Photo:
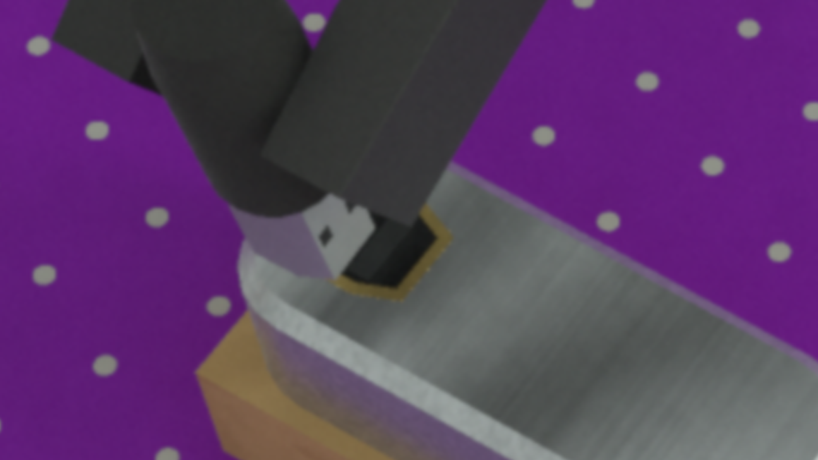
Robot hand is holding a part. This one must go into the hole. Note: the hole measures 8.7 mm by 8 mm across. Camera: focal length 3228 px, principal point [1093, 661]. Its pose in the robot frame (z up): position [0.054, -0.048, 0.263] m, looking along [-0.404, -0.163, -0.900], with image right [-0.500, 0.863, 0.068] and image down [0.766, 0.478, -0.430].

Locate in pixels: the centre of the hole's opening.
[378, 242]
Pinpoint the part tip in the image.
[319, 236]
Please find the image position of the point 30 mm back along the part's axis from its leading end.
[216, 28]
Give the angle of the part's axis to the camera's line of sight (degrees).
33.9 degrees
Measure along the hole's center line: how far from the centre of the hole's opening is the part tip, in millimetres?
7 mm
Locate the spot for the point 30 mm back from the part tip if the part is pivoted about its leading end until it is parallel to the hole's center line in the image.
[259, 13]
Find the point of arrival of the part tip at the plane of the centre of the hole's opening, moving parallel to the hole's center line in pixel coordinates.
[331, 279]
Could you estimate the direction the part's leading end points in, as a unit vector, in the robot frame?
[-0.09, 0.06, -0.99]
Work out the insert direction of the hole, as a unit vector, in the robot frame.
[0.00, 0.00, -1.00]
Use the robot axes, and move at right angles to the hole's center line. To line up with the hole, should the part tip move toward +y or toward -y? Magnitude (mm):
+y, 1 mm
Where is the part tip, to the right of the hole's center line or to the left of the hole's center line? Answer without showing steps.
Left
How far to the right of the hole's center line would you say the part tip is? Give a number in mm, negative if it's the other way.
-5
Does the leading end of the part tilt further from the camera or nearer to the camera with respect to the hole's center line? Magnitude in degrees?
Further, 0.7 degrees
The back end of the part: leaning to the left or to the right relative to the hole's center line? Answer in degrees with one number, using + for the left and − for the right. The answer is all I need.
6.3
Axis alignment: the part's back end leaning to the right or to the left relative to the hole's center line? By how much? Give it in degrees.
Left, 6.3 degrees
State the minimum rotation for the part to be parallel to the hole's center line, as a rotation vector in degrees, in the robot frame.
[-4, -5, 0]
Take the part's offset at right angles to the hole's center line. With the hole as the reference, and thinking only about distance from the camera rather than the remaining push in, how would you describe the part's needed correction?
Further from the camera
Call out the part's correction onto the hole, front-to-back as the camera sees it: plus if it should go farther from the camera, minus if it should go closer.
+3 mm
